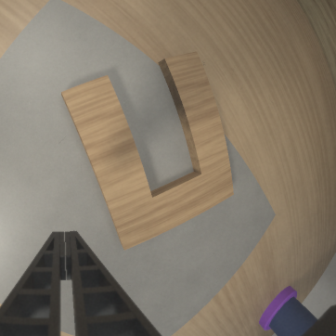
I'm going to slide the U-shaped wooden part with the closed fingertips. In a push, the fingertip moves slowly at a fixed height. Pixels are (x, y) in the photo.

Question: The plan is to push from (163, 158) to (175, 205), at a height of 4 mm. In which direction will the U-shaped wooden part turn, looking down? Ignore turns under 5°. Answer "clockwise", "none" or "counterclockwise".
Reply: none
